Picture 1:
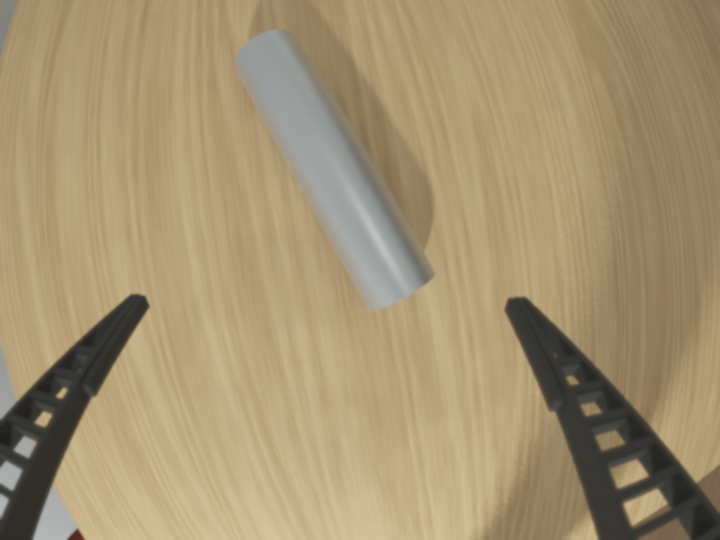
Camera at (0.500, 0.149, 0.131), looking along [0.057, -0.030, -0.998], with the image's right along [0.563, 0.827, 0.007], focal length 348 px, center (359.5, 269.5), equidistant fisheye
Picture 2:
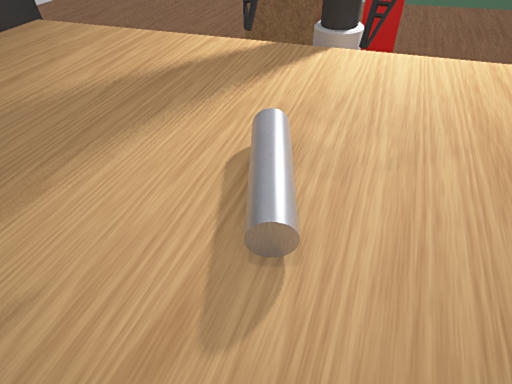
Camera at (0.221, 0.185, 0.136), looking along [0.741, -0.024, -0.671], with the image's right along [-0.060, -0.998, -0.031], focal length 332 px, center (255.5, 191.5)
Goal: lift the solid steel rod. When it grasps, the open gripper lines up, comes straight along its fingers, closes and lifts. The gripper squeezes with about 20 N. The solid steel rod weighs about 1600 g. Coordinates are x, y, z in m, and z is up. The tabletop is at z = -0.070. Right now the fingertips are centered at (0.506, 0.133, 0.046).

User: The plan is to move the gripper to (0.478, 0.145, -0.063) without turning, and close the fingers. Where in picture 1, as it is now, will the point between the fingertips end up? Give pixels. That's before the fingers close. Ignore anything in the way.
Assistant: (329, 219)

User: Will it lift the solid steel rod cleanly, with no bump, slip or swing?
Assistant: No.

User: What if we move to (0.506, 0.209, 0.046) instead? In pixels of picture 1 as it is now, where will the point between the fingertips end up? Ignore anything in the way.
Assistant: (546, 148)

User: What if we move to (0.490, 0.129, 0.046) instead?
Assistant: (266, 263)
